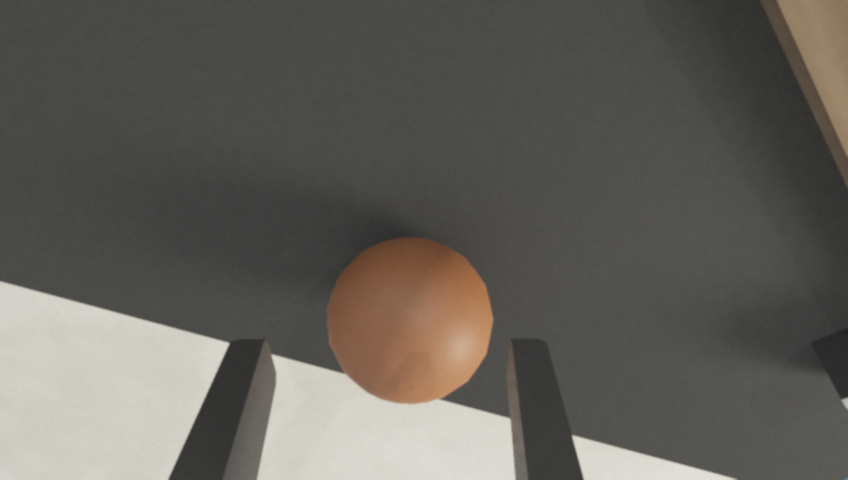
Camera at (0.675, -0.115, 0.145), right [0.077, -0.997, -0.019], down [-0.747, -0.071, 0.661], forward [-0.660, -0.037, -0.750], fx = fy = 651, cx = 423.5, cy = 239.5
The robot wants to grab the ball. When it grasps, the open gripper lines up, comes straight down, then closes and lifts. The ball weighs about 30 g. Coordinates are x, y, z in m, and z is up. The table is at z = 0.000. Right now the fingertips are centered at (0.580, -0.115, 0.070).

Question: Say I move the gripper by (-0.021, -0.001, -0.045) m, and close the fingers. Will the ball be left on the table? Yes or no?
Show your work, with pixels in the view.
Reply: Open fingertips: (318, 267) and (486, 266)
Their height above the table: 0.025 m
Way in: clear.
The fingers overlap it by 0.014 m from their tips.
They meet a corner or a slope.
That's too steep for friction to hold.
Answer: Yes
